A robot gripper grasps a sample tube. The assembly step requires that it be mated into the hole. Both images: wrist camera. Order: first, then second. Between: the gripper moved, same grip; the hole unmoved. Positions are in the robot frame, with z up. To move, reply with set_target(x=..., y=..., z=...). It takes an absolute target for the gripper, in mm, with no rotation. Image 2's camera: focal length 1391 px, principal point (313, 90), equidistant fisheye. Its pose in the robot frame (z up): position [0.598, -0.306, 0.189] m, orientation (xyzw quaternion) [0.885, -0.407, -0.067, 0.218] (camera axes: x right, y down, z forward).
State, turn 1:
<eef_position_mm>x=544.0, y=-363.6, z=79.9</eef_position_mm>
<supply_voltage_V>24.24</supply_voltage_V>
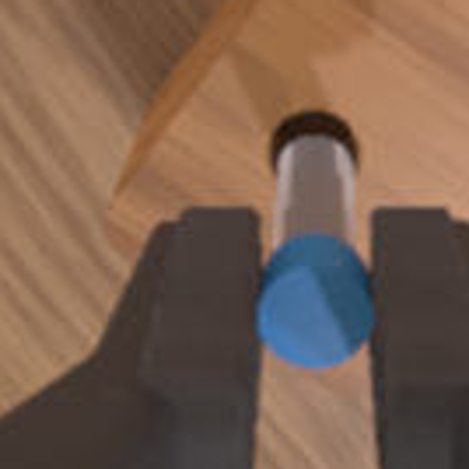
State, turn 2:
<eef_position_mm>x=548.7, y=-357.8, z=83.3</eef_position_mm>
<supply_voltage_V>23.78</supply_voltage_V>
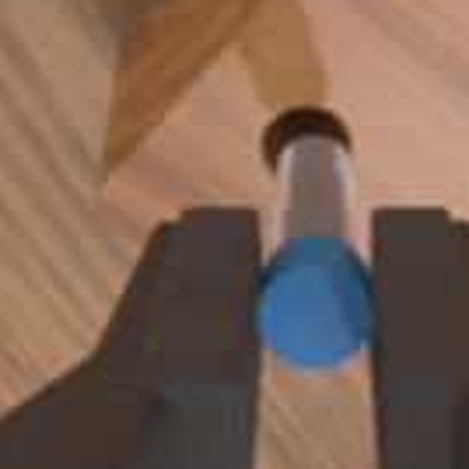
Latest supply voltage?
23.78 V
